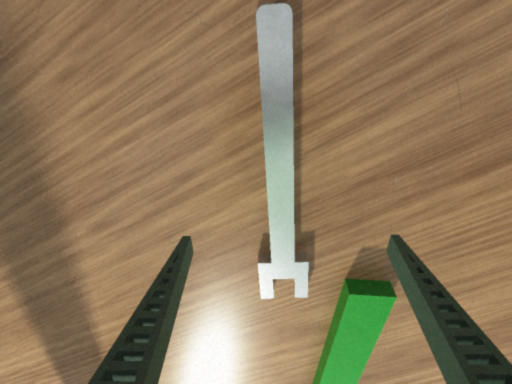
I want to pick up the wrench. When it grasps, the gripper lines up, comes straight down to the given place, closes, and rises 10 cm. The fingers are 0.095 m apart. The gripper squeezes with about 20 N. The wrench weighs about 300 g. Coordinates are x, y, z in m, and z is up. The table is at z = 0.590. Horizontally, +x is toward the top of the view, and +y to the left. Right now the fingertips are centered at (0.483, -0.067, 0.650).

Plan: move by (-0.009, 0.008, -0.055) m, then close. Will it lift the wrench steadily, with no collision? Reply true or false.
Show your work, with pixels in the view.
Open fingertips: (198, 197) and (344, 196)
Their height above the table: 0.005 m
Way in: clear.
The fingers overlap it by 0.005 m from their tips.
Width at the pads: 0.017 m
Once gripped, the pads press on it head-on.
Weight: about 300 g
Center of mass: (280, 199), 0.002 m horizontally from the middle of where it's gripped
The pads can hold that.
Answer: true
